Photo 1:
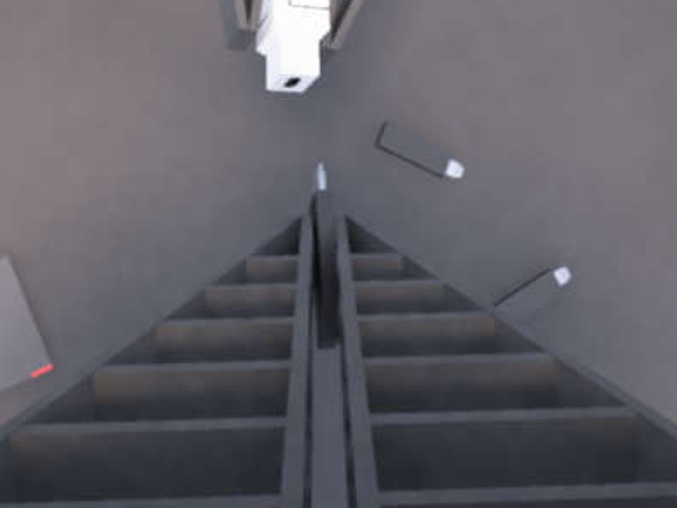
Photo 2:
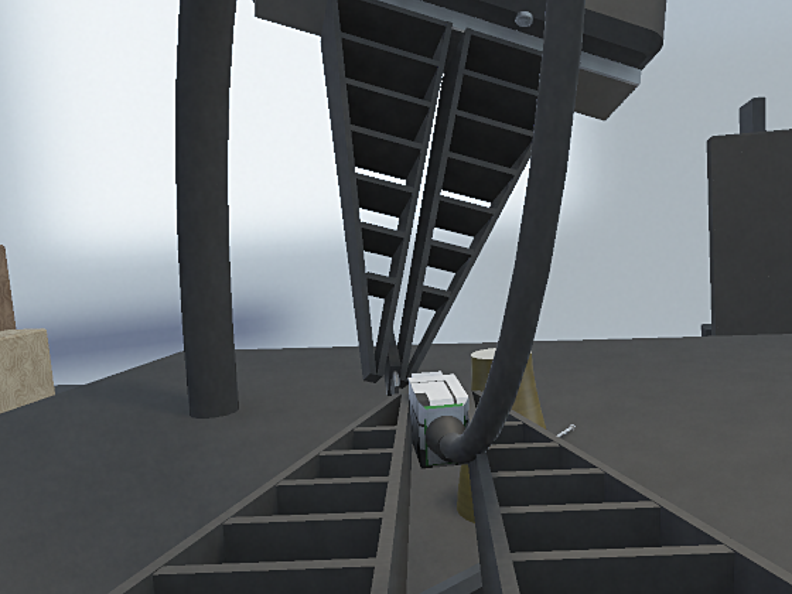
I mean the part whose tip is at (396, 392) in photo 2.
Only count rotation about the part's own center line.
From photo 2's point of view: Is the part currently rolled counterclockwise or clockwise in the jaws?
Counterclockwise
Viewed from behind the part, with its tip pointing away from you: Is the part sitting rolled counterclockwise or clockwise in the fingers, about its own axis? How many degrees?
Clockwise, 9.6 degrees
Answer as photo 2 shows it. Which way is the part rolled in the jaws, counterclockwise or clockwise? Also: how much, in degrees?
Counterclockwise, 9.6 degrees
